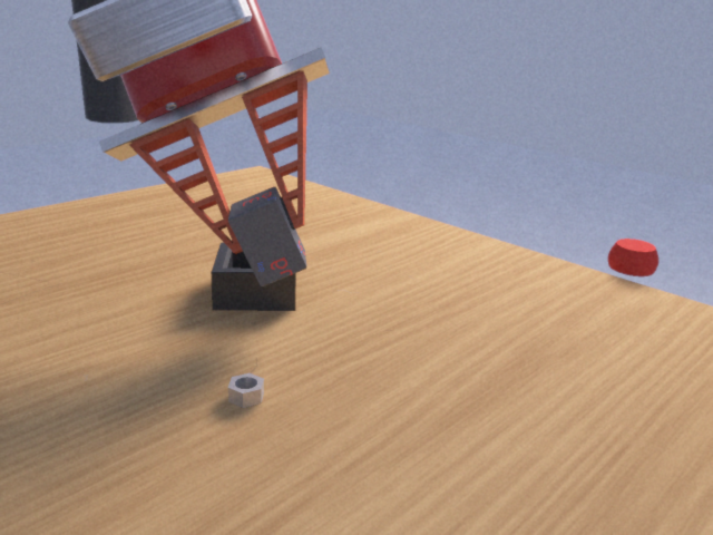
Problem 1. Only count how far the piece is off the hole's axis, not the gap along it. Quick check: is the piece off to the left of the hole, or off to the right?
It's off to the right.
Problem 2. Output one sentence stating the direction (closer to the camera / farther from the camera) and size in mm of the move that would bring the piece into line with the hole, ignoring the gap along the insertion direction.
Move it 32.7 mm farther from the camera.
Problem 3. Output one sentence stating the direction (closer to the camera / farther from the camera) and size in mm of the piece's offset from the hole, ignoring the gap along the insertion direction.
The piece is 32.7 mm closer to the camera.
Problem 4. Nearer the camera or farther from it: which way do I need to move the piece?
Farther from it.
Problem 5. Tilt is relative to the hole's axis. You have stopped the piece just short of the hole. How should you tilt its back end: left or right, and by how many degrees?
Right, 24°
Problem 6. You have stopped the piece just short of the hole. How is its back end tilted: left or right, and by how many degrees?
Left, 24°
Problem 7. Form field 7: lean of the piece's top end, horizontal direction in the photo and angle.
Left, 24°
